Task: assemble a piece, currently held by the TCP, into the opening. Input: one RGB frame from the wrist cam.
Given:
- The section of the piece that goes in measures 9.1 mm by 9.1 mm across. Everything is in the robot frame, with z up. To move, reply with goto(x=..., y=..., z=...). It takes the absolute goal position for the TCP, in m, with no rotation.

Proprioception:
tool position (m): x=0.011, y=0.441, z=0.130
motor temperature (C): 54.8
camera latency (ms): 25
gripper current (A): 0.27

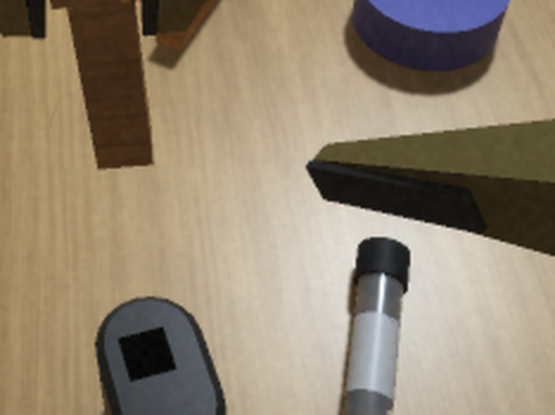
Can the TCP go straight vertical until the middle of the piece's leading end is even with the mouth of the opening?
goto(x=0.011, y=0.441, z=0.067)
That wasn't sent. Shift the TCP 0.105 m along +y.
goto(x=0.011, y=0.546, z=0.130)
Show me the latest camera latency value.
25 ms
